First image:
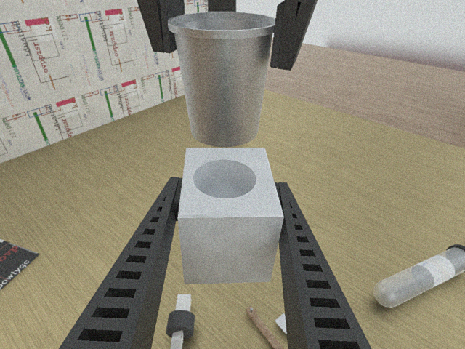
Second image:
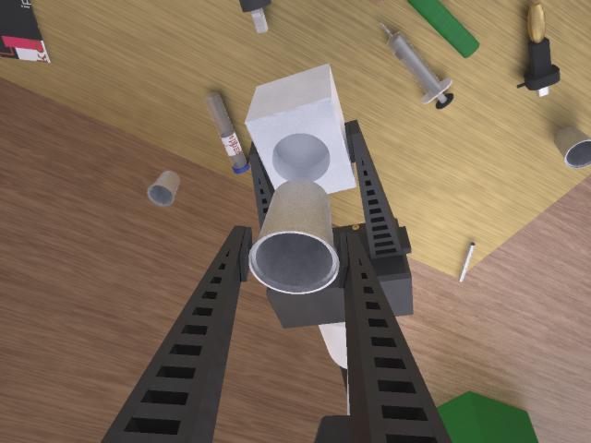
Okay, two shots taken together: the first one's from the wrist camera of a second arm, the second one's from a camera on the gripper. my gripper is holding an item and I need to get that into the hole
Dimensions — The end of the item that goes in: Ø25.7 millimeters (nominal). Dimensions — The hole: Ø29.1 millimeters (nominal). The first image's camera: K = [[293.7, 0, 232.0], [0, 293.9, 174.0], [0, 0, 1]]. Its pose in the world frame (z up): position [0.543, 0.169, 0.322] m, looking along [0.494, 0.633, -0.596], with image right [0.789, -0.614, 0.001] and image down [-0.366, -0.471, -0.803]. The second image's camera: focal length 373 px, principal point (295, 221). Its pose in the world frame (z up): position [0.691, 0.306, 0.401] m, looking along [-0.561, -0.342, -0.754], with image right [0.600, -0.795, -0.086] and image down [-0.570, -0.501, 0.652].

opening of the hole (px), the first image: (224, 177)
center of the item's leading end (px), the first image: (224, 129)
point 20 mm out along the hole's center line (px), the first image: (226, 139)
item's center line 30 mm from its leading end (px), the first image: (223, 47)
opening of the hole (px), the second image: (301, 159)
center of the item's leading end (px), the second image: (300, 202)
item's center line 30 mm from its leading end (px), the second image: (295, 249)
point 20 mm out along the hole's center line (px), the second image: (299, 182)
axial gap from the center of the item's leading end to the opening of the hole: 27.6 mm
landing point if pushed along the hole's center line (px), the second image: (302, 169)
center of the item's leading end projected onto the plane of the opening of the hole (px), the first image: (223, 185)
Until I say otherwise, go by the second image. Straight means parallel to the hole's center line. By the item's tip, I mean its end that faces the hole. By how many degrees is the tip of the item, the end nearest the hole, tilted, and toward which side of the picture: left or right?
2° to the right
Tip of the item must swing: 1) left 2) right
1
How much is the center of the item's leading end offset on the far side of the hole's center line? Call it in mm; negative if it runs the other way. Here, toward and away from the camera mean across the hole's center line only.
+5.5
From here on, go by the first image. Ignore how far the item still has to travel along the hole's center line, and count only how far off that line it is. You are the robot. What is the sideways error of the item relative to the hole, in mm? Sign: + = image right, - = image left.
-0.7 mm
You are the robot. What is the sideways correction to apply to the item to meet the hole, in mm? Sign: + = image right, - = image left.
+0.7 mm
